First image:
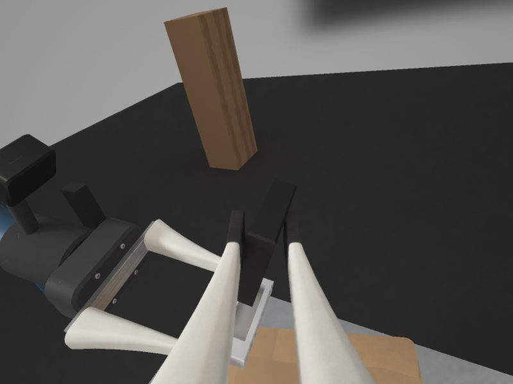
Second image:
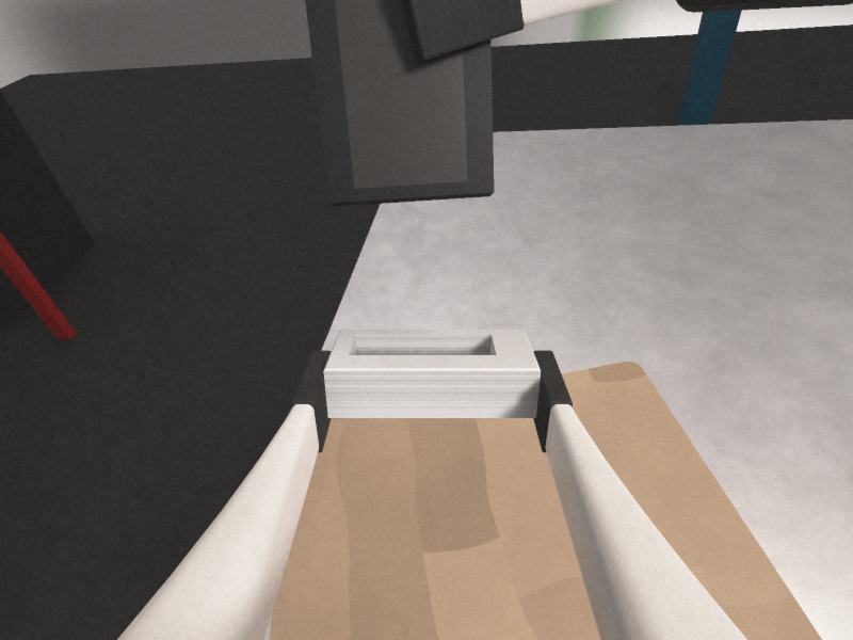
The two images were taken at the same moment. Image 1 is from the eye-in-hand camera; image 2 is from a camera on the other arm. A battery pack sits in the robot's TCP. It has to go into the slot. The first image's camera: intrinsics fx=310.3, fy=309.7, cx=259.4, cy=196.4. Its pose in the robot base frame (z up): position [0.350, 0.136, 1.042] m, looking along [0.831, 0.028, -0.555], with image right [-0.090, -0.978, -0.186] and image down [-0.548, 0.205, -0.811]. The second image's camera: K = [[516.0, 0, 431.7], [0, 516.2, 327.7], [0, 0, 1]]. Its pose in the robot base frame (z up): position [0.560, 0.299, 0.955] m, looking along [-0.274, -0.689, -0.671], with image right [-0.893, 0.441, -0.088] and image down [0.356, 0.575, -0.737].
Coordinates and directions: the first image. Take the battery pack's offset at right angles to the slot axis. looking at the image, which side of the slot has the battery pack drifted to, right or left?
right

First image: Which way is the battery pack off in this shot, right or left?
It's off to the right.

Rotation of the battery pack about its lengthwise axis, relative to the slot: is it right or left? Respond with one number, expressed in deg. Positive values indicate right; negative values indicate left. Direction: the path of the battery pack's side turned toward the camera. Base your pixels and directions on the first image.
1.4

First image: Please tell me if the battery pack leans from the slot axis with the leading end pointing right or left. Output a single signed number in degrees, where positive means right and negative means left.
-6.8

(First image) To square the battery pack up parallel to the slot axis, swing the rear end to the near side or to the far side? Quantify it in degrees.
near side, 1.7 degrees

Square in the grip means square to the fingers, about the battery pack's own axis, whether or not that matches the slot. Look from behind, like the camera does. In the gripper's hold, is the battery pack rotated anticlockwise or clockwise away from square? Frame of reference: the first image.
It's rotated clockwise by 17.3 degrees.

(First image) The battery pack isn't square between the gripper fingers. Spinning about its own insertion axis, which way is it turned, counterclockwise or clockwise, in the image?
clockwise

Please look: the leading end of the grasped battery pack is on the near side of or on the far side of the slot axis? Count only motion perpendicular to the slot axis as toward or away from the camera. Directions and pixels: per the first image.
far side
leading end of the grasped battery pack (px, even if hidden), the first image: (252, 273)
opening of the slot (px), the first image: (246, 307)
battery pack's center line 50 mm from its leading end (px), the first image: (267, 228)
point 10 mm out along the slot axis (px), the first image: (247, 302)
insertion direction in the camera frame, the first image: [-0.07, 0.70, 0.71]
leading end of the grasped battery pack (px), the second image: (412, 199)
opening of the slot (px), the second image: (422, 344)
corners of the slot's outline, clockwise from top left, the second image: (354, 334), (491, 334), (496, 354), (348, 354)
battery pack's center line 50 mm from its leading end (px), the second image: (400, 23)
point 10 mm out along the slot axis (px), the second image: (422, 318)
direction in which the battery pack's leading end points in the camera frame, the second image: [0.06, 0.95, 0.32]
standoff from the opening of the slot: 51 mm
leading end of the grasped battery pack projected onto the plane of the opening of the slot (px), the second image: (414, 342)
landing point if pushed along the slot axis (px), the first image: (249, 305)

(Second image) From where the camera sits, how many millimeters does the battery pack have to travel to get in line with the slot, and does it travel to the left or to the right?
3 mm, to the right
